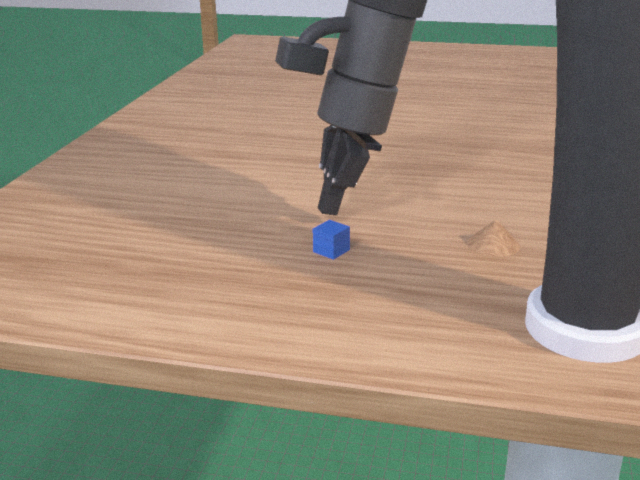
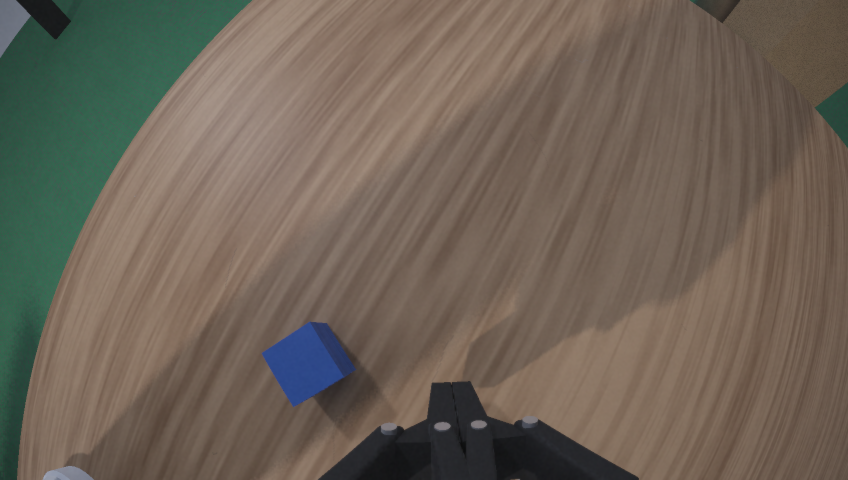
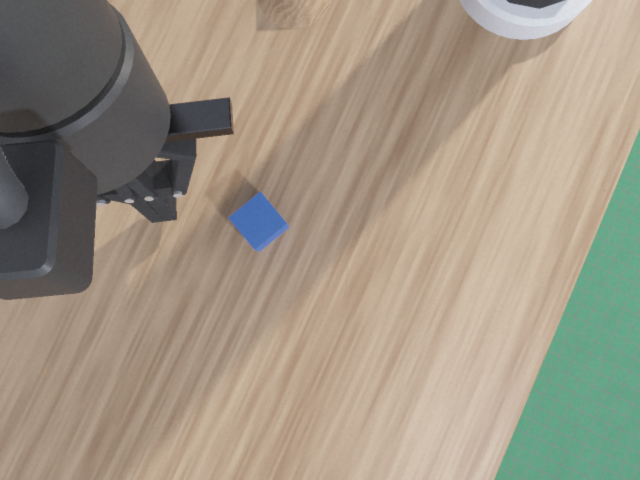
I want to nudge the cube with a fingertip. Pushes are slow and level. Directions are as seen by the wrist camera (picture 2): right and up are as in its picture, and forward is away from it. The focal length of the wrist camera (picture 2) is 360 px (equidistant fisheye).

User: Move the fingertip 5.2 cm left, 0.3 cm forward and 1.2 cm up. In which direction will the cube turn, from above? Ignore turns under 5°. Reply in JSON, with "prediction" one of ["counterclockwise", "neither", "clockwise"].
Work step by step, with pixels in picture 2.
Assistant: The push goes from (451, 400) to (321, 367).
In picture 2, it goes mostly left.
The center of mass is at (310, 362).
The push's line passes through the center of mass.
Pushing left, through the center of mass, slides it with almost no turn.
Answer: {"prediction": "neither"}
